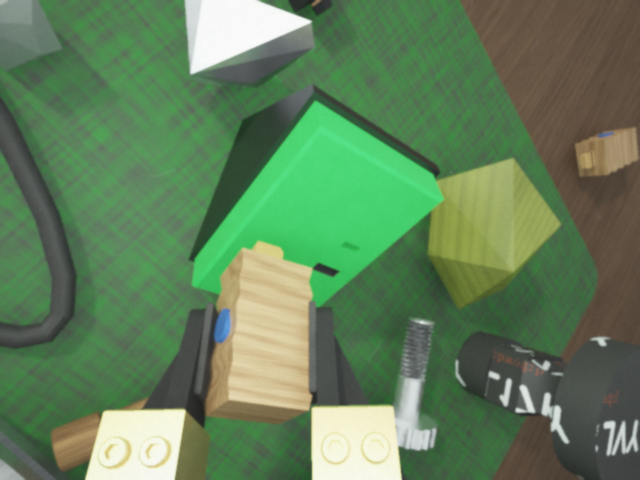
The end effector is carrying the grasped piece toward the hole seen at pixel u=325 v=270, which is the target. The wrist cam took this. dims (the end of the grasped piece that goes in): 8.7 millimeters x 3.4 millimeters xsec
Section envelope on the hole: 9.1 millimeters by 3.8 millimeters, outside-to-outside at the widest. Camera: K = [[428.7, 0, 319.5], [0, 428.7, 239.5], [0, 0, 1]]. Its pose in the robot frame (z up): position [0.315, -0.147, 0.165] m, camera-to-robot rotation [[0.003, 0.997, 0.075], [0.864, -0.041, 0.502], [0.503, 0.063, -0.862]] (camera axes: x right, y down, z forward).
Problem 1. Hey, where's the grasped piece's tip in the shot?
[267, 246]
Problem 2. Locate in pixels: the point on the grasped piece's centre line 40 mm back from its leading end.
[258, 380]
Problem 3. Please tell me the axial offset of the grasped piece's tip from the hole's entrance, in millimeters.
2.1 mm
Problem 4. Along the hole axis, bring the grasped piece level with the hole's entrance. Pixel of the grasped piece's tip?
[267, 241]
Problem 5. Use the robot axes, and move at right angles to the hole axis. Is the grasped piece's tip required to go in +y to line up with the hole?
Yes
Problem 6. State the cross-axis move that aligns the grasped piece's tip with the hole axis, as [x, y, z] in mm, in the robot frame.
[10.6, 21.7, -1.5]
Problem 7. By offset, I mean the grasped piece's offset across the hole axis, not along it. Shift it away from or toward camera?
Away
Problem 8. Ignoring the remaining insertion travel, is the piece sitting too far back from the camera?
No.
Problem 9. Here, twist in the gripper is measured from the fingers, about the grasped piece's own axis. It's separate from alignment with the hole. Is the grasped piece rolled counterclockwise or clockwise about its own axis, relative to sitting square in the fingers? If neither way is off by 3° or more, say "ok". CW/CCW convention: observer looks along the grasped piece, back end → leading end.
Clockwise
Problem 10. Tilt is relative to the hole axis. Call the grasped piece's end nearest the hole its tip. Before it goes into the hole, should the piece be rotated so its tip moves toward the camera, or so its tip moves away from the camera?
It should be rotated so its tip moves away from the camera.
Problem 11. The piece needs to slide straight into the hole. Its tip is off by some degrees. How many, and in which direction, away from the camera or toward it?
7 degrees, toward the camera.
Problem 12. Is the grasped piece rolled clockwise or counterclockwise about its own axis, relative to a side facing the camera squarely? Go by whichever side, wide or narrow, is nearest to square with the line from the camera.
Clockwise
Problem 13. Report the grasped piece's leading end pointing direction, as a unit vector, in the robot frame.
[-0.77, 0.31, -0.56]
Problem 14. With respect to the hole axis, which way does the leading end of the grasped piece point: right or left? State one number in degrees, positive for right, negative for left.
5
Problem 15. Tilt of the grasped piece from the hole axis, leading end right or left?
Right
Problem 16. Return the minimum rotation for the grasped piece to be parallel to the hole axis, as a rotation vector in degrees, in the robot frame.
[-3, -8, 0]
